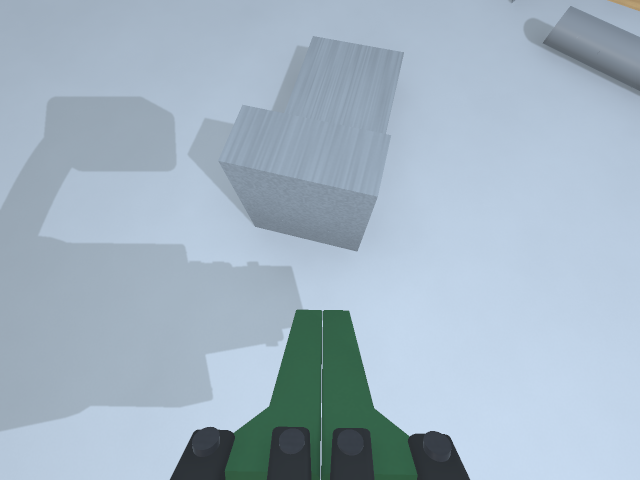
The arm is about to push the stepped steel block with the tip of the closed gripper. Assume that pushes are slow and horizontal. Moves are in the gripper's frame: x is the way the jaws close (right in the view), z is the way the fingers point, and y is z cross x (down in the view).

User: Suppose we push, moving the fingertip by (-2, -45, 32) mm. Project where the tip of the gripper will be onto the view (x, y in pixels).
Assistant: (320, 199)

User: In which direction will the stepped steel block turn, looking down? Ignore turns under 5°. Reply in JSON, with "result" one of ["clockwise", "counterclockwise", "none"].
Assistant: {"result": "none"}
